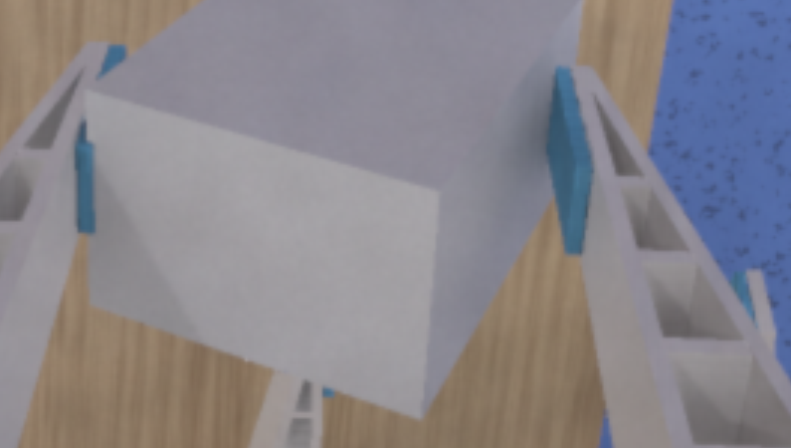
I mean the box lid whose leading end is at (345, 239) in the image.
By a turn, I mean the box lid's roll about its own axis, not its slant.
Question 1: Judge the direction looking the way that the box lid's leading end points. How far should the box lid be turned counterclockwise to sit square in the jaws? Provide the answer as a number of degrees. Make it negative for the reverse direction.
+24

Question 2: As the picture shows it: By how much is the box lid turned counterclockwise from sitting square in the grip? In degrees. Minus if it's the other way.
-24

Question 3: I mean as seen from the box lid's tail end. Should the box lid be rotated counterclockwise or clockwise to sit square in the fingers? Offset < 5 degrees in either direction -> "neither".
counterclockwise

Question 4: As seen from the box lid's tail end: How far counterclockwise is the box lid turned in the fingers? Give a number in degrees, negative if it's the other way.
-24
